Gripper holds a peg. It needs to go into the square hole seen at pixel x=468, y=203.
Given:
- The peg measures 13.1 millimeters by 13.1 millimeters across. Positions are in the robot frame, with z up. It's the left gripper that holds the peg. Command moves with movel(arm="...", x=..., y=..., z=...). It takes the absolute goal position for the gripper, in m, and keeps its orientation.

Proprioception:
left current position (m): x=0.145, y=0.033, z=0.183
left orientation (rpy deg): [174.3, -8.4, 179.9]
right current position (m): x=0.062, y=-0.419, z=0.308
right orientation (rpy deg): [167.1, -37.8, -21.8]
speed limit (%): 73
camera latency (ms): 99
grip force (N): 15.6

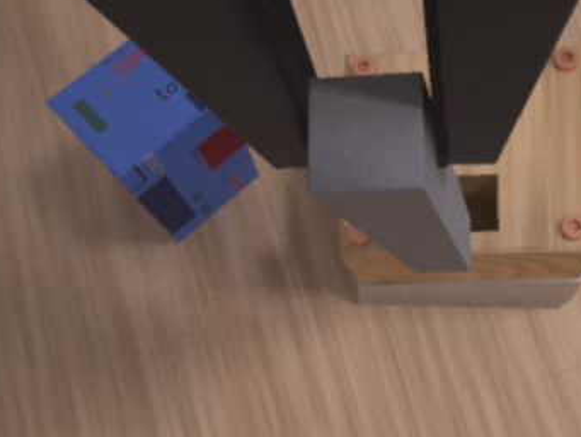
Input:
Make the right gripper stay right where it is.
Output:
movel(arm="right", x=0.062, y=-0.419, z=0.308)
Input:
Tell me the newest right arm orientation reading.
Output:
[167.1, -37.8, -21.8]
